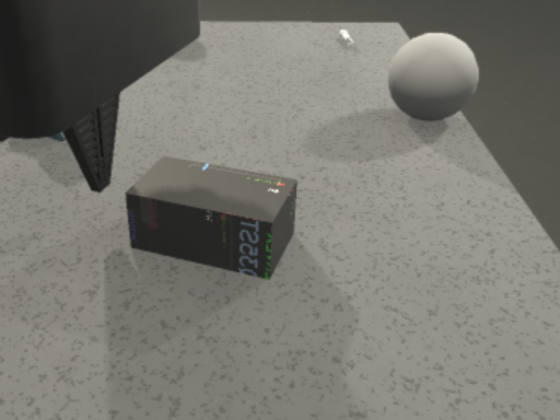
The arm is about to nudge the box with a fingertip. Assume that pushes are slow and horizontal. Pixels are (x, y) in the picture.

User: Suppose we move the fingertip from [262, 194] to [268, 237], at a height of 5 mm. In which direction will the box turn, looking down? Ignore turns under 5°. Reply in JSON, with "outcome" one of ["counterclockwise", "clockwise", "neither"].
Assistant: {"outcome": "clockwise"}
